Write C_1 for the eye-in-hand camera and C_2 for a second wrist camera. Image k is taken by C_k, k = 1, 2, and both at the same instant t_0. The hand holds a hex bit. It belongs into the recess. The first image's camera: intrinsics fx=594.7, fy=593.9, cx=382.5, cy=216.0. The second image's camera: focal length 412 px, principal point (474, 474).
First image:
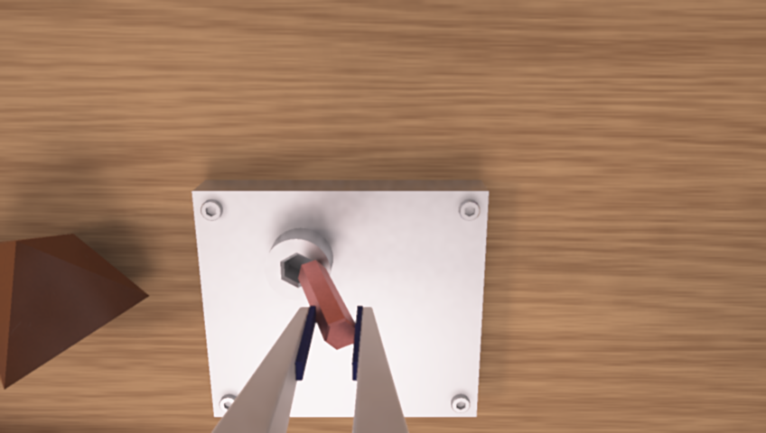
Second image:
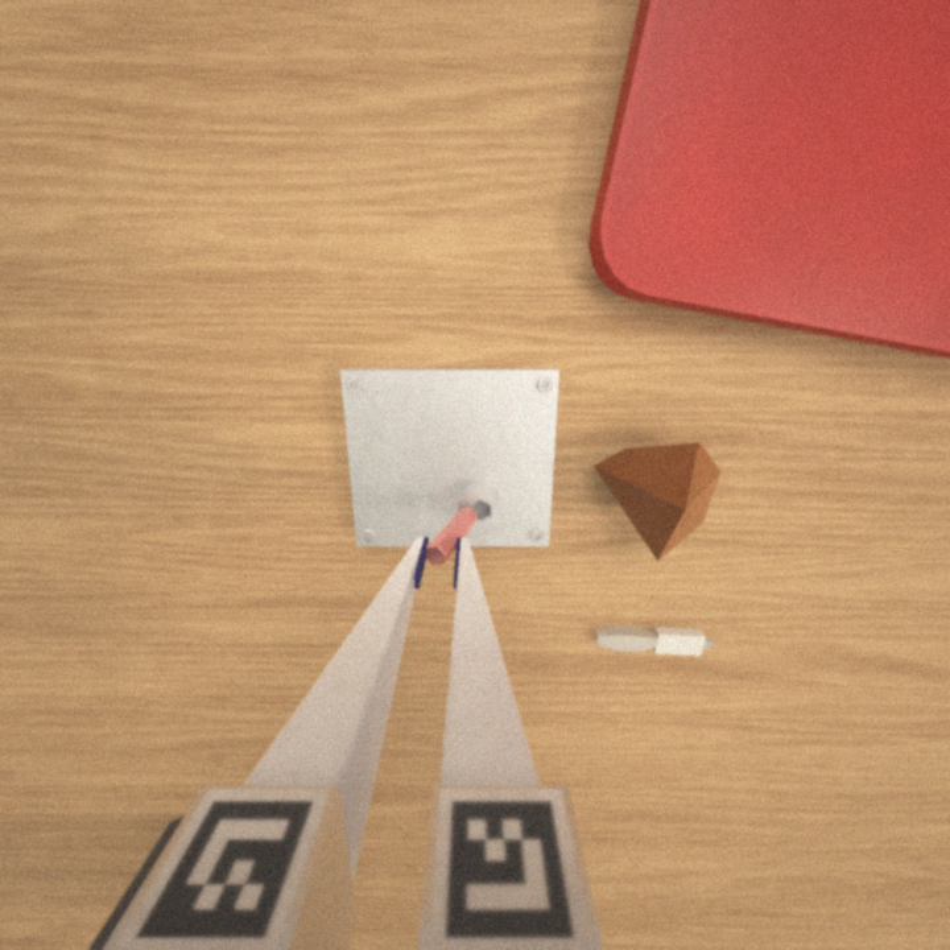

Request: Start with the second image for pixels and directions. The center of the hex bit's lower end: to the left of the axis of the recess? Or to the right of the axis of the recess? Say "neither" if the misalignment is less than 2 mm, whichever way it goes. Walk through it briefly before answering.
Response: Tip at (469, 515), recess at (480, 511)
Gap along the axis ≈ 2.8 mm
Pushed straight in, it lands at (469, 512)
Its miss has a component of 10.9 px left
Scale that way ≈ 2.43 px/mm
Offset = 10.9 / 2.43 = 4.5 mm
=> Left

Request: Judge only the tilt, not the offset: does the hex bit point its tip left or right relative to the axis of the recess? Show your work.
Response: Tip at (469, 515)
30 mm back along its center line: (442, 547)
If it were straight, that would be at (467, 550)
The difference has a component of 26.0 px left
At about 2.97 px/mm, that's 26.0 / 2.97 = 8.8 mm
Its rear end leans asin(8.8 / 30) = 17° that way, so its tip points right
=> Right

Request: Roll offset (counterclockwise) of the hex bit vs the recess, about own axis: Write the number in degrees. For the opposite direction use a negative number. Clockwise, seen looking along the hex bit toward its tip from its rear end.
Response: -15

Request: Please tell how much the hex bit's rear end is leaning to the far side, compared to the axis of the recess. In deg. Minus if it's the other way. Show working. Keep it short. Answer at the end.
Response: Tip at (469, 515)
30 mm back along its center line: (442, 547)
If it were straight, that would be at (467, 550)
The difference has a component of 1.1 px to the near side
At about 2.68 px/mm, that's 1.1 / 2.68 = 0.4 mm
Its rear end leans asin(0.4 / 30) = 1° that way, so its tip points to the far side
=> -1
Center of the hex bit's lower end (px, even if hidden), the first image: (311, 272)
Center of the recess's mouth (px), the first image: (297, 270)
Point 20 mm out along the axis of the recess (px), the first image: (286, 300)
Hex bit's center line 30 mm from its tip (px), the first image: (335, 322)
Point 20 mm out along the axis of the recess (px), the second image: (480, 532)
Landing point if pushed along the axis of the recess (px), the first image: (313, 269)
